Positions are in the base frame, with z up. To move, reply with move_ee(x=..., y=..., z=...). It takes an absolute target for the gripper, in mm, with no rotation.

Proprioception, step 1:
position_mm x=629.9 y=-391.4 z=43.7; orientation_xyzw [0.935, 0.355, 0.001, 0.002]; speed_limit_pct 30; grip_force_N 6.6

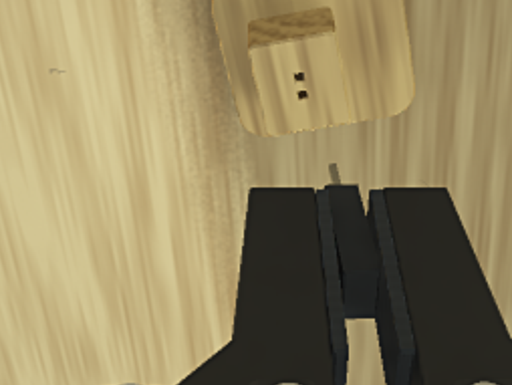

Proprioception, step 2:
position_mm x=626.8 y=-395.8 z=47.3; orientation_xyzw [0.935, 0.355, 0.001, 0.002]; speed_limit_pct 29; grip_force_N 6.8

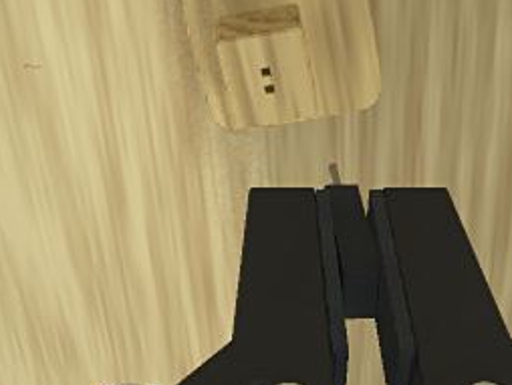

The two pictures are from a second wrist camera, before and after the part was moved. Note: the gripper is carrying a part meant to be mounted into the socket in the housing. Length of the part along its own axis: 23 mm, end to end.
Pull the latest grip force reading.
6.8 N

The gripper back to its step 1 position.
move_ee(x=629.9, y=-391.4, z=43.7)
